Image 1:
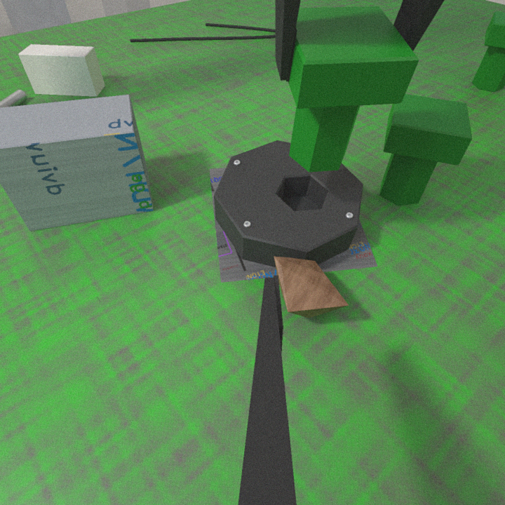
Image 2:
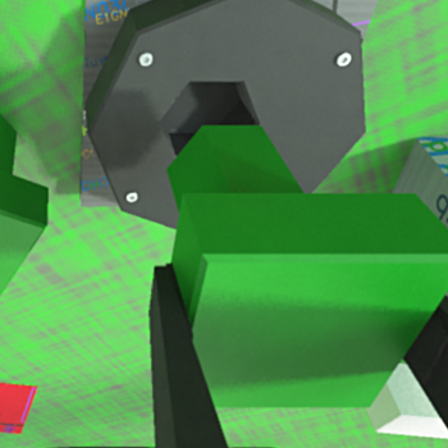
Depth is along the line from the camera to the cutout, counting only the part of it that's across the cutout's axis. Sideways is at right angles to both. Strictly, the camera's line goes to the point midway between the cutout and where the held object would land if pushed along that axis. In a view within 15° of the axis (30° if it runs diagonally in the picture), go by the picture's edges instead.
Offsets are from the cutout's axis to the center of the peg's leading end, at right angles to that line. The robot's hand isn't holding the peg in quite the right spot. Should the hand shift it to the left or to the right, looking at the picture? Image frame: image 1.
It should shift it to the left.
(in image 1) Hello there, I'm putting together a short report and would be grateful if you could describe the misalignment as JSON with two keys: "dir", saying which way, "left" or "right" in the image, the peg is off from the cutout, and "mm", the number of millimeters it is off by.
{"dir": "right", "mm": 3}
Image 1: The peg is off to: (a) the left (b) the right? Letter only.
b
